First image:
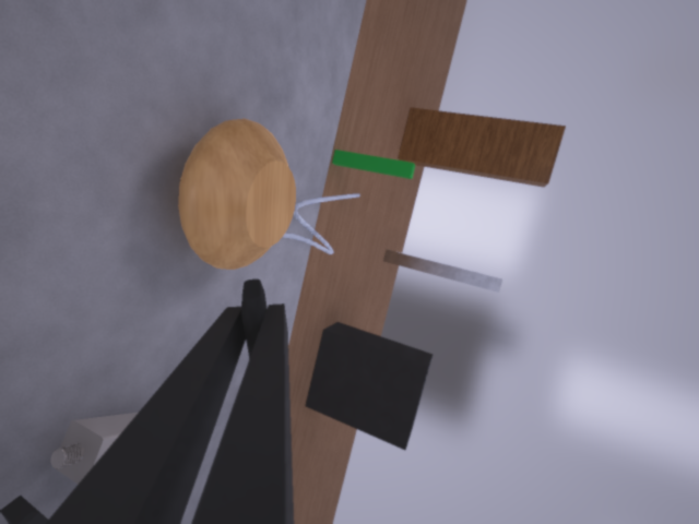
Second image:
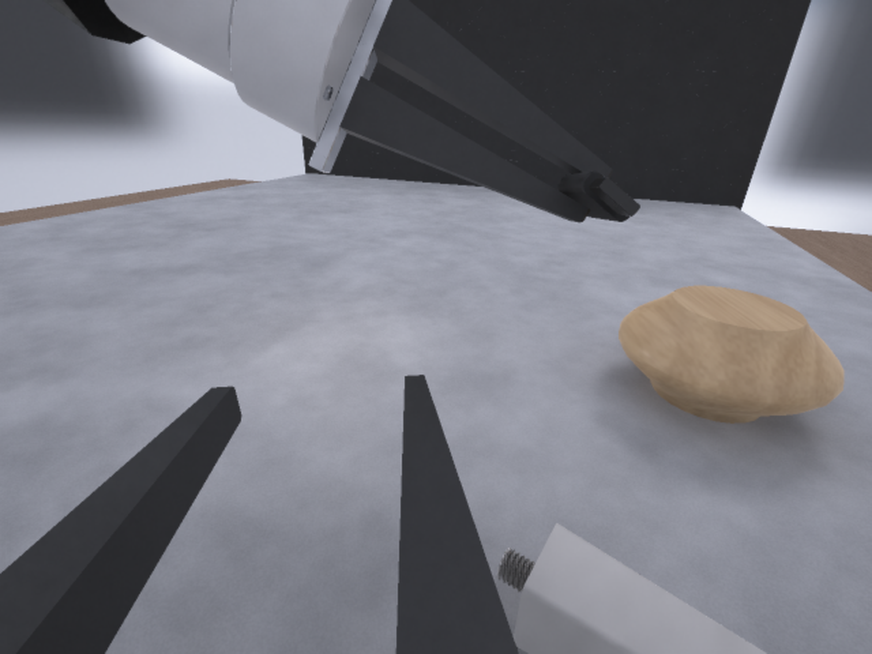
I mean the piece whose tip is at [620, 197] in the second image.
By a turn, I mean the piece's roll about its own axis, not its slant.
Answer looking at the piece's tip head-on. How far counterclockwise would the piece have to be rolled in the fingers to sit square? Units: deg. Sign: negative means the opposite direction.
10
